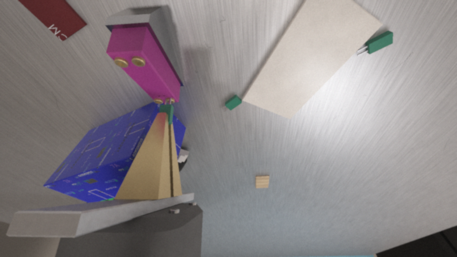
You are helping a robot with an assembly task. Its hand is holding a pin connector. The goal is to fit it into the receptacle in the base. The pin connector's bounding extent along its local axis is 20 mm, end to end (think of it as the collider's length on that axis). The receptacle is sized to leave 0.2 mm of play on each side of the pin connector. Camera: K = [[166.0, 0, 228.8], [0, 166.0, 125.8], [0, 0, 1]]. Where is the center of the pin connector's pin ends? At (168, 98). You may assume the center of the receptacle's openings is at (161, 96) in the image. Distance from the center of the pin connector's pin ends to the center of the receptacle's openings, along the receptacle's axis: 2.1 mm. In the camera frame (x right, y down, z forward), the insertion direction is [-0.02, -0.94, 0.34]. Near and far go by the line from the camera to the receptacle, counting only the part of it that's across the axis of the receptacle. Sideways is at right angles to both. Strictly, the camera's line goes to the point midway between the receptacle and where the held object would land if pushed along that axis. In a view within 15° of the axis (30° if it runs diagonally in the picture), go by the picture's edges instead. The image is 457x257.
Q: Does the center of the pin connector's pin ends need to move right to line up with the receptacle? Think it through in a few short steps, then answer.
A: Tip at (168, 98), receptacle at (161, 96)
Gap along the axis ≈ 2.1 mm
Pushed straight in, it lands at (168, 95)
Its miss has a component of 6.6 px right
Scale that way ≈ 1.47 px/mm
Offset = 6.6 / 1.47 = 4.5 mm
Answer: No

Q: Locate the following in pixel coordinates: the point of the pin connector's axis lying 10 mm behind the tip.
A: (166, 110)

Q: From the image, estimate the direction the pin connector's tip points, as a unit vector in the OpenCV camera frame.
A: [-0.02, -0.94, 0.35]

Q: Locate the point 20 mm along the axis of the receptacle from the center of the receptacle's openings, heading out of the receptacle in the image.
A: (158, 121)

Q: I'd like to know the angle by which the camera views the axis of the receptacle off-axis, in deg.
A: 62

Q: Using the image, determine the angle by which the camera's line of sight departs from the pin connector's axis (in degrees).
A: 61

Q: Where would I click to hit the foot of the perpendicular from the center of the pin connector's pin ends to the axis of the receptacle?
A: (161, 98)
